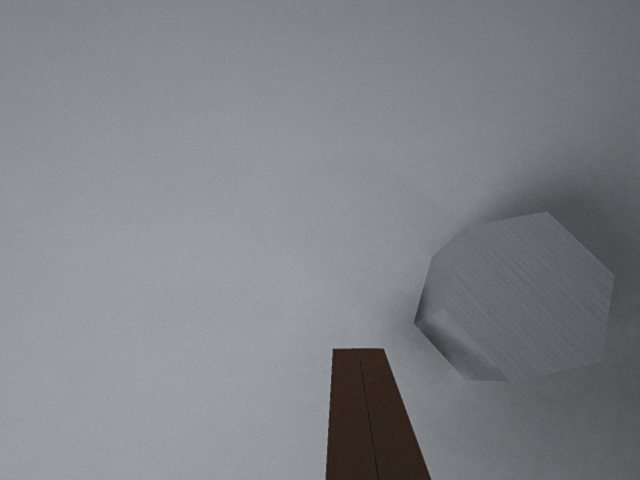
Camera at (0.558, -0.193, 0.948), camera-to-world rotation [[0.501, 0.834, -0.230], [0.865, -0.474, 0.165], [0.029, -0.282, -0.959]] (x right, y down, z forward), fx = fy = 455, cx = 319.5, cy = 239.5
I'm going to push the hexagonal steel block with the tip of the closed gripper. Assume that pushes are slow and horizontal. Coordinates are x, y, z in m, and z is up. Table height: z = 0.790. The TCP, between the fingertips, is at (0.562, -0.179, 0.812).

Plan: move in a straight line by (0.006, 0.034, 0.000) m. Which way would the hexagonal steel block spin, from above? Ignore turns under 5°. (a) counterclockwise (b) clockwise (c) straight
c

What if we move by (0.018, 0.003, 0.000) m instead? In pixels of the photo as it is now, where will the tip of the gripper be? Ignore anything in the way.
(399, 410)
